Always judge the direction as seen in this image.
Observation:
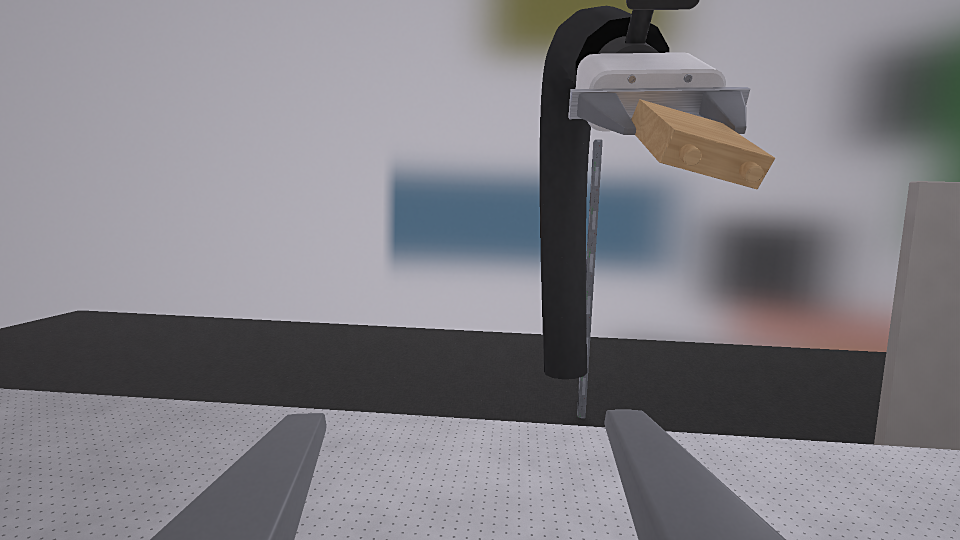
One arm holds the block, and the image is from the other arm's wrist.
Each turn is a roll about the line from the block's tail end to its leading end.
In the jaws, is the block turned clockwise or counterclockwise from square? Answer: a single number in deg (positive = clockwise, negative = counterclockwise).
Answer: 16
